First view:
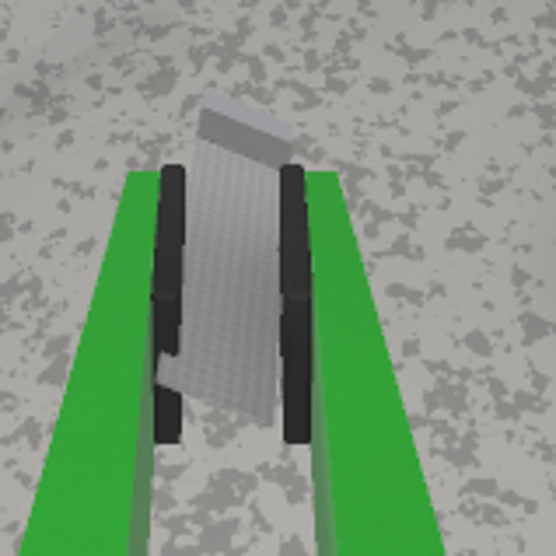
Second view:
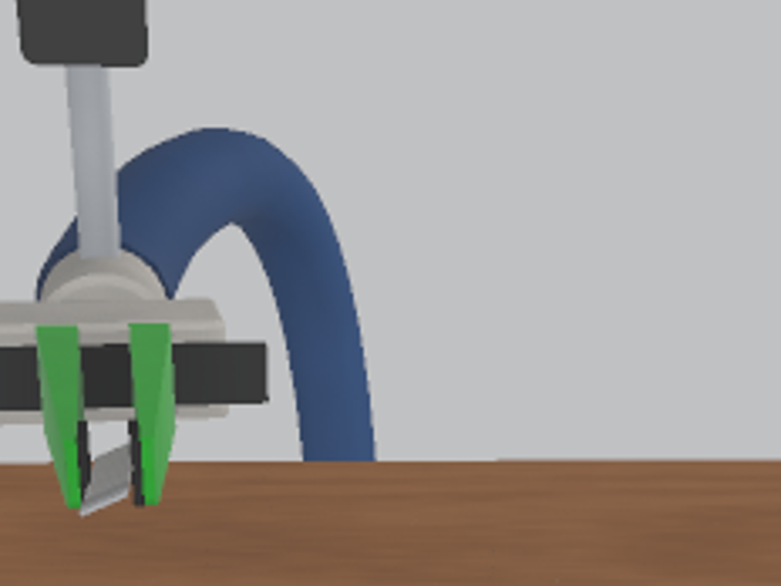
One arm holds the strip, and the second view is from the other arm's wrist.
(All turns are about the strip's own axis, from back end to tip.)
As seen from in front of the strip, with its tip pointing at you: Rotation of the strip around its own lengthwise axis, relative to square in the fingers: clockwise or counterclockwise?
Counterclockwise
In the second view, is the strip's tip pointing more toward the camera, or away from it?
Toward
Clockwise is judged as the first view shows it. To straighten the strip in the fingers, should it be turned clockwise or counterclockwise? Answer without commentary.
Counterclockwise
